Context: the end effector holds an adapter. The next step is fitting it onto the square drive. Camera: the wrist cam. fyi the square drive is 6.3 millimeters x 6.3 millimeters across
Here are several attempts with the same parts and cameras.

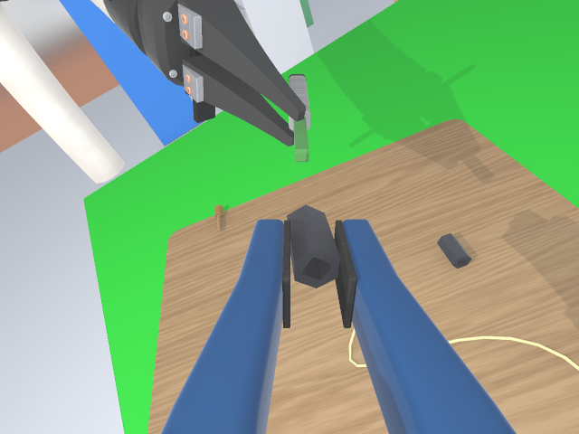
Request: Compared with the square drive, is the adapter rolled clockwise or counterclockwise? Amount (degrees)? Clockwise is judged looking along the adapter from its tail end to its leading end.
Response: clockwise, 29.8 degrees
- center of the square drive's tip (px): [301, 157]
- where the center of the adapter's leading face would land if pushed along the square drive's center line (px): [301, 161]

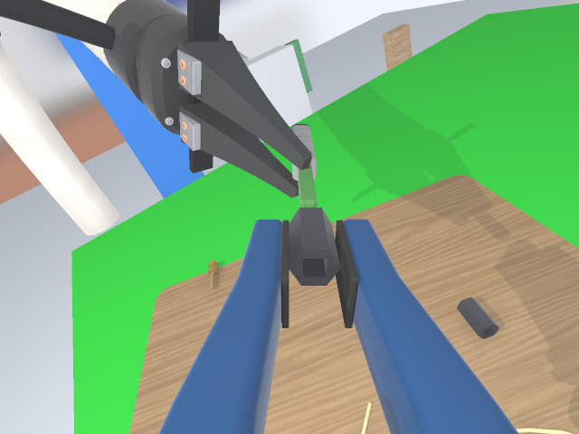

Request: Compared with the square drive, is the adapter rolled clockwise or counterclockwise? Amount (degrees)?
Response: 0.0 degrees
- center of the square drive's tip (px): [308, 209]
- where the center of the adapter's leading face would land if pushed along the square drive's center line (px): [308, 209]

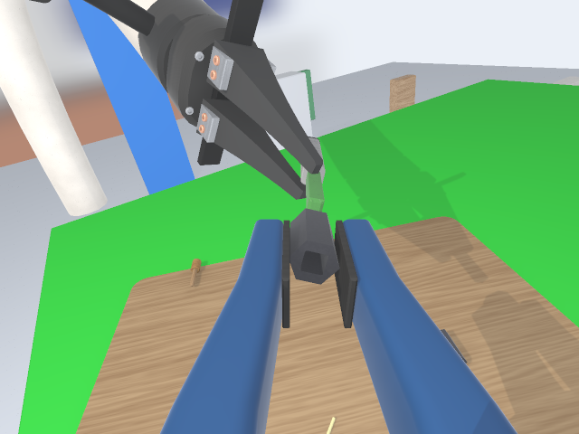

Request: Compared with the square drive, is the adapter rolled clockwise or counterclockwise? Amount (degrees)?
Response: clockwise, 3.0 degrees
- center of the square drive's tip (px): [315, 207]
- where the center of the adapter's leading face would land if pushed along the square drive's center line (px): [310, 205]

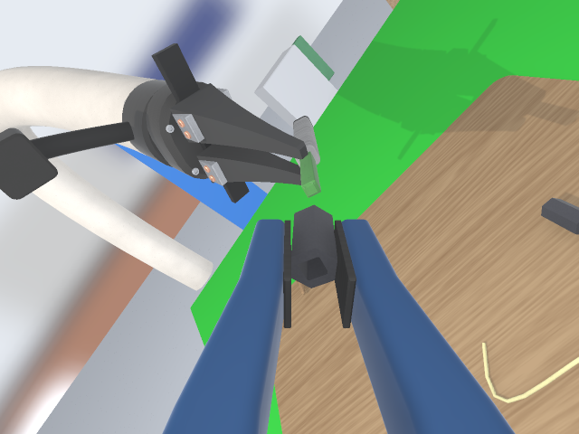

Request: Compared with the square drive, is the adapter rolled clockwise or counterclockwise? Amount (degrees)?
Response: clockwise, 0.7 degrees
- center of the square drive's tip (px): [311, 190]
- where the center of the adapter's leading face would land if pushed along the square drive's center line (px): [308, 192]

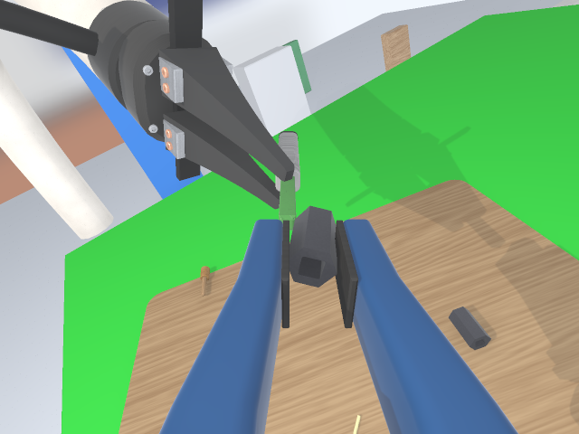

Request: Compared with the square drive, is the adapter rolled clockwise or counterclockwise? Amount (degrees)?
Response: clockwise, 11.6 degrees
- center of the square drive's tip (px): [287, 224]
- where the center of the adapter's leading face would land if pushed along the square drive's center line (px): [315, 217]

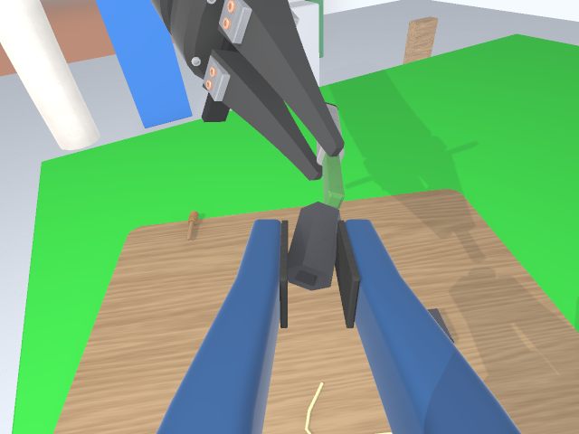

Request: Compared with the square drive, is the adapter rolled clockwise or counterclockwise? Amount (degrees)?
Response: clockwise, 4.9 degrees
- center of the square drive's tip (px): [334, 202]
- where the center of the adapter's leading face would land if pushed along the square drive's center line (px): [321, 197]

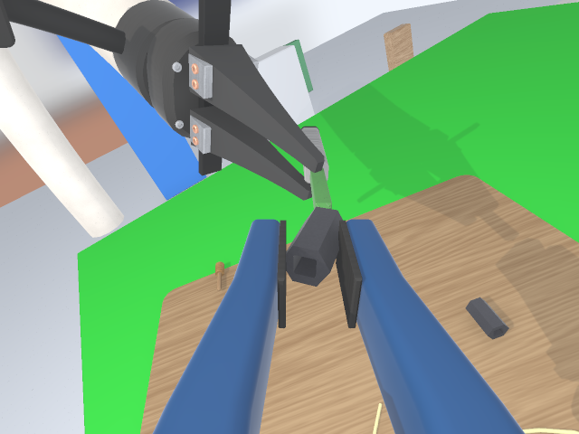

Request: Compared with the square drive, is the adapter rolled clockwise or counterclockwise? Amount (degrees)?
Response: clockwise, 0.4 degrees
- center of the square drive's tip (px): [323, 212]
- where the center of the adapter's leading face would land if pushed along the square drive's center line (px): [323, 208]
